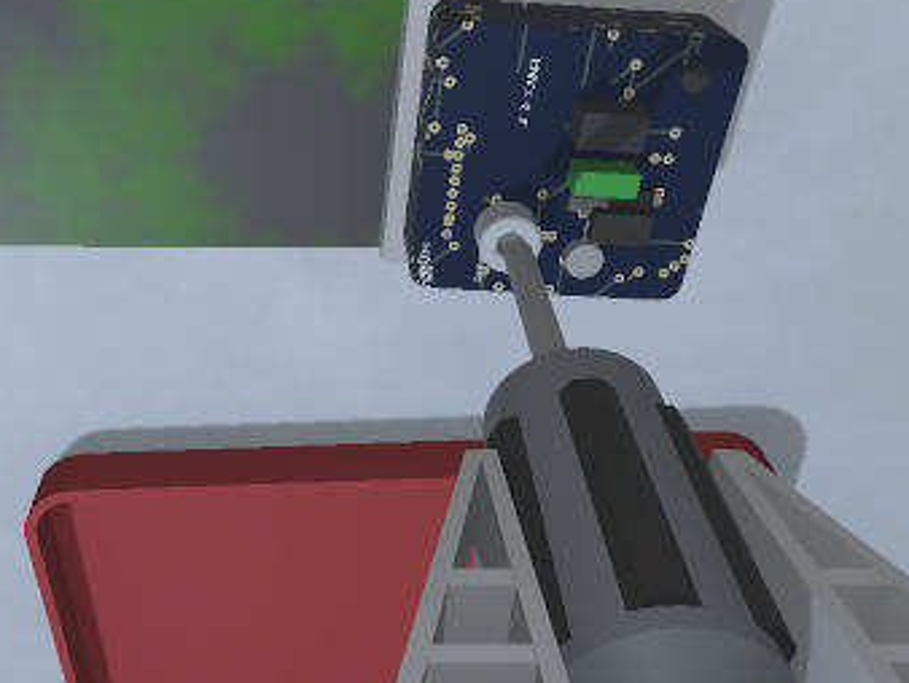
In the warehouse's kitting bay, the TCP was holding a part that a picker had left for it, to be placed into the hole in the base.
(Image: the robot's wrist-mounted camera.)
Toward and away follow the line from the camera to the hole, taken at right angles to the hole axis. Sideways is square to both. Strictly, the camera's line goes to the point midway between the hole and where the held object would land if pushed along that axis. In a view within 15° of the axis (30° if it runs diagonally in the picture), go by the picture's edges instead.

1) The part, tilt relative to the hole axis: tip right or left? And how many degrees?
1.3 degrees right
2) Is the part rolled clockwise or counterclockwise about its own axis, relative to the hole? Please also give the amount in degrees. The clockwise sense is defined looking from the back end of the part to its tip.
3.6 degrees counterclockwise
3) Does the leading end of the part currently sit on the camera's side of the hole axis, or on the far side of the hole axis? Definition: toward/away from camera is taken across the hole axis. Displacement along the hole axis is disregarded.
Camera's side
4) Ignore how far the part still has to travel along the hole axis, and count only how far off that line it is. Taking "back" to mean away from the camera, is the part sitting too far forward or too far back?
too far forward
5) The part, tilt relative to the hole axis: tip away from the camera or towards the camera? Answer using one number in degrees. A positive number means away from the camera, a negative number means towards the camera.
1.5
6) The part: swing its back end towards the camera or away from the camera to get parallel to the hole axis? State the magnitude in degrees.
1.5 degrees away
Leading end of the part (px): x=516, y=250
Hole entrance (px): x=511, y=246
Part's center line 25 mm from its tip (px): x=546, y=343
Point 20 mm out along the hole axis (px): x=536, y=314
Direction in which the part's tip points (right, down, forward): [0.03, -0.52, 0.86]
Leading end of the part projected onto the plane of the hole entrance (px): x=508, y=228
